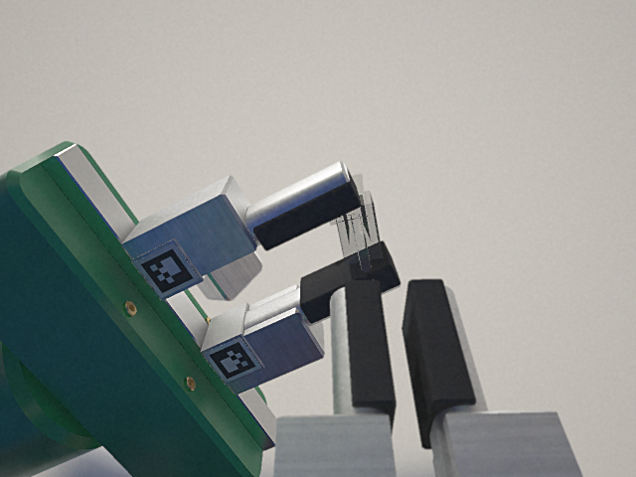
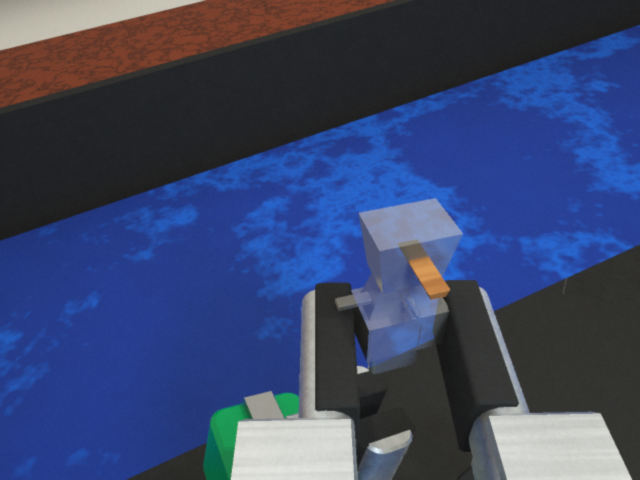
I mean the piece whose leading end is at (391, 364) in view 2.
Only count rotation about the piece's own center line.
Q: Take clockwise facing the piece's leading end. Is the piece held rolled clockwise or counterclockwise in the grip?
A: Clockwise
